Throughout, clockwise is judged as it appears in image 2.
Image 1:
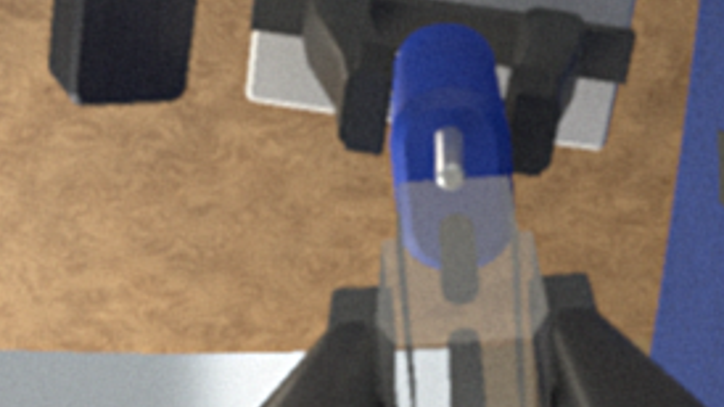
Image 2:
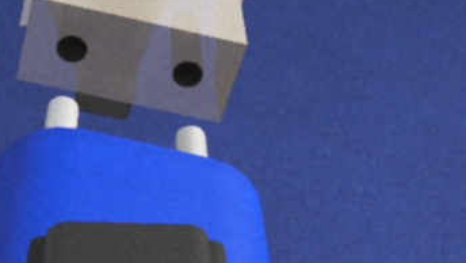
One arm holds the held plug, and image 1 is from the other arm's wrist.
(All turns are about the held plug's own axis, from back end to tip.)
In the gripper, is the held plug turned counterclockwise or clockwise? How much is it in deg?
Clockwise, 14 degrees
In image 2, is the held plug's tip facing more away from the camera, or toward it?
Away
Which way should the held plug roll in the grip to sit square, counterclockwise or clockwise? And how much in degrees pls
Counterclockwise, 14 degrees
